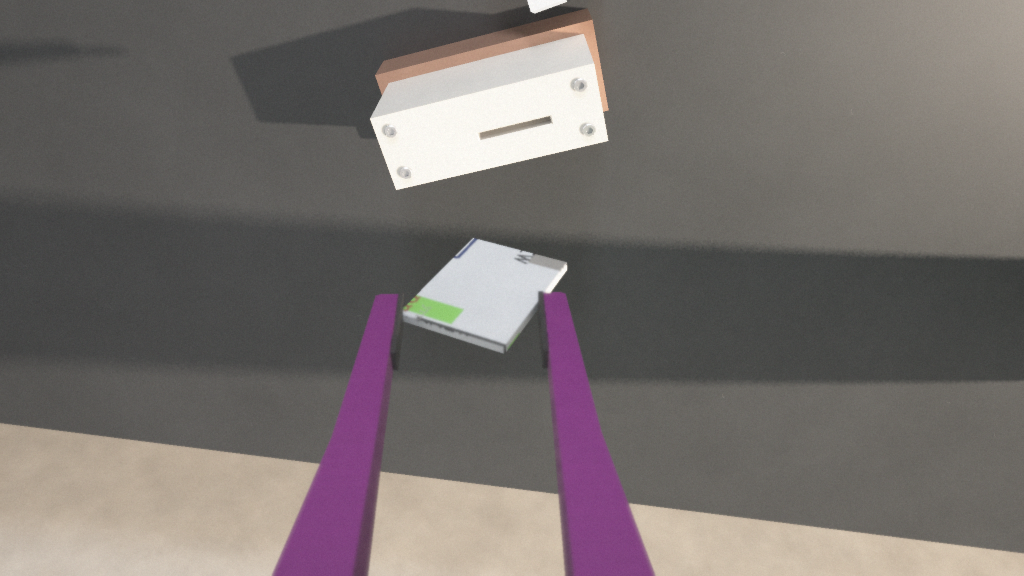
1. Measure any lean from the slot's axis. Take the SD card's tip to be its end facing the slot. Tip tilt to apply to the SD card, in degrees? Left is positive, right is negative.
+26°
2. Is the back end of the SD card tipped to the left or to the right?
left
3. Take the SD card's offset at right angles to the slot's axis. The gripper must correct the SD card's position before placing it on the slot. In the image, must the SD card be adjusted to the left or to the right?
To the left
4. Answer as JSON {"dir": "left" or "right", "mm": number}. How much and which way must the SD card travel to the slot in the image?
{"dir": "left", "mm": 1.1}
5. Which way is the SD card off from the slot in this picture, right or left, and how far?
Right, 1.1 mm
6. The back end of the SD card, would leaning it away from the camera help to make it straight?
No
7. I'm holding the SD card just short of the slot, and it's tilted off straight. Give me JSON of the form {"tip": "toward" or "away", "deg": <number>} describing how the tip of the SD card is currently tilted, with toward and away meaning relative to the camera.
{"tip": "toward", "deg": 3}
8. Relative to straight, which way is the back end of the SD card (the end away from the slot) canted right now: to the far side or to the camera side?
Far side
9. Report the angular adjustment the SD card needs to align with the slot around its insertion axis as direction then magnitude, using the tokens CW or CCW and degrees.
CCW 14
